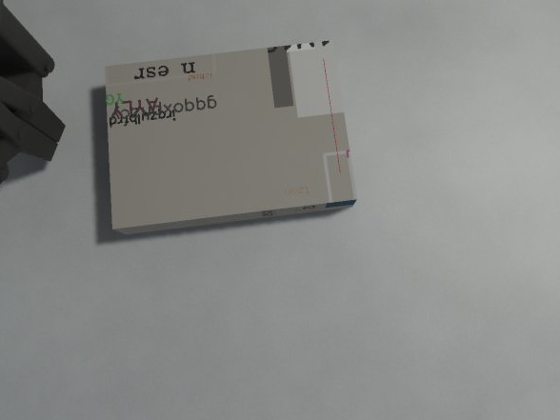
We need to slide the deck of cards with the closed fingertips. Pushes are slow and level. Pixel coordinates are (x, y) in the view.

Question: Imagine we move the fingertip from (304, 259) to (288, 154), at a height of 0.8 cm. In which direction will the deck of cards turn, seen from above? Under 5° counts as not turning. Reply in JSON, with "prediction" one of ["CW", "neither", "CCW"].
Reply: {"prediction": "CCW"}
